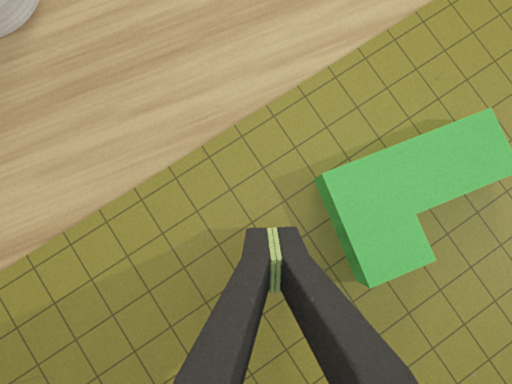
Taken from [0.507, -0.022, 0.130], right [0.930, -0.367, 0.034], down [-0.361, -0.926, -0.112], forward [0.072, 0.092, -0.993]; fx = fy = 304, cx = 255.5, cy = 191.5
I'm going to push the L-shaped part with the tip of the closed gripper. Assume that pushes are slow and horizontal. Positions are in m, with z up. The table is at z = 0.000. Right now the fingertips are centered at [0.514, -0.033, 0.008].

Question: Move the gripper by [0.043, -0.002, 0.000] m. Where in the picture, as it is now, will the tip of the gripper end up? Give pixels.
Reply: [370, 209]

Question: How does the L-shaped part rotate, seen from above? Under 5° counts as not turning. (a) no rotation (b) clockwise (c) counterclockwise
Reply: a

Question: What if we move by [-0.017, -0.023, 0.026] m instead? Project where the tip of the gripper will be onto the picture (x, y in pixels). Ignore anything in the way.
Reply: [253, 342]
